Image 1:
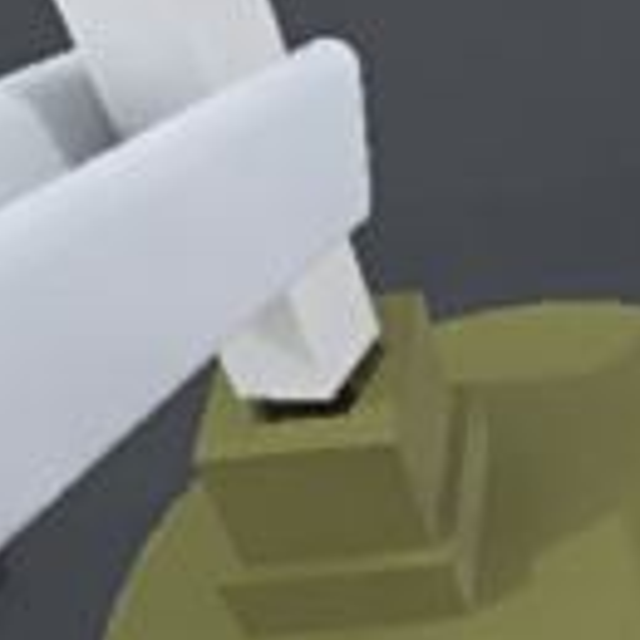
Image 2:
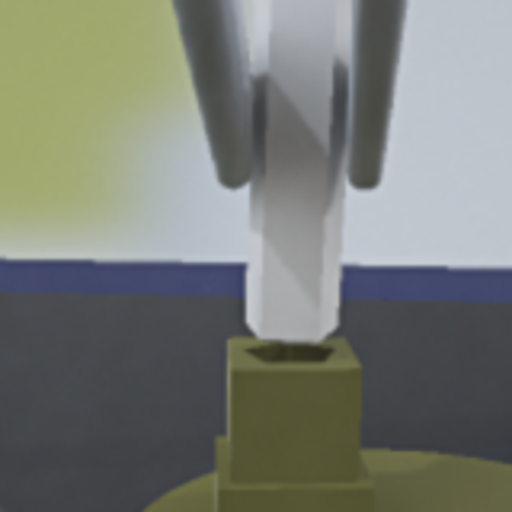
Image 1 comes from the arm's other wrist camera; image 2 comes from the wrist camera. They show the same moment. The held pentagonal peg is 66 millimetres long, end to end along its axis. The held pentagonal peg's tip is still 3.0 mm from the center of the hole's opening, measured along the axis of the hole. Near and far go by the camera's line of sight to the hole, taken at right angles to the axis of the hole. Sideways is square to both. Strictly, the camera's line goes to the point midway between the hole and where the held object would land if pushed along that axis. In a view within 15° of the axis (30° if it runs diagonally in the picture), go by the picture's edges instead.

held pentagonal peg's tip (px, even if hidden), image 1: [303, 351]
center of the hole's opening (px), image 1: [312, 371]
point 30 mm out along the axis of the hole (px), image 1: [224, 140]
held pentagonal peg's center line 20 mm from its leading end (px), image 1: [248, 213]
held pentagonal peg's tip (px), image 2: [290, 333]
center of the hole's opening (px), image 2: [291, 352]
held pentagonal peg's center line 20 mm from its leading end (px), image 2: [296, 196]
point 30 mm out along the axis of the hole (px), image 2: [293, 144]
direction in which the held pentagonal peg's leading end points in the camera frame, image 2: [-0.03, 0.94, 0.34]
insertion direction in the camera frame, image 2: [0.00, 0.96, 0.27]
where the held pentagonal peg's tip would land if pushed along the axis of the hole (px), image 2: [290, 352]
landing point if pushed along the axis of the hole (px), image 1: [311, 372]
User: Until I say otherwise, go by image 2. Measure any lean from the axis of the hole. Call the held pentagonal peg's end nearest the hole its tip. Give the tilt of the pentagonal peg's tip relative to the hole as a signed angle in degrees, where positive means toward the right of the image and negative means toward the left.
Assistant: -2°
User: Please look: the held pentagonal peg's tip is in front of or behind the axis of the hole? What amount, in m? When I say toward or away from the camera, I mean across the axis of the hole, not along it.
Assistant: 0.0000 m
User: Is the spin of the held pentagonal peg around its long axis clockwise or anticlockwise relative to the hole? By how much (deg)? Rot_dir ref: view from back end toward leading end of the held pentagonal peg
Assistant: 7° clockwise
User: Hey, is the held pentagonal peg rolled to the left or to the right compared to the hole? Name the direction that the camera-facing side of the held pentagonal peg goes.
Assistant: left
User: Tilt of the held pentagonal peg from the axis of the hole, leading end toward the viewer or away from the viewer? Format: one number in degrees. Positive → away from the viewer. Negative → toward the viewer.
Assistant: 4
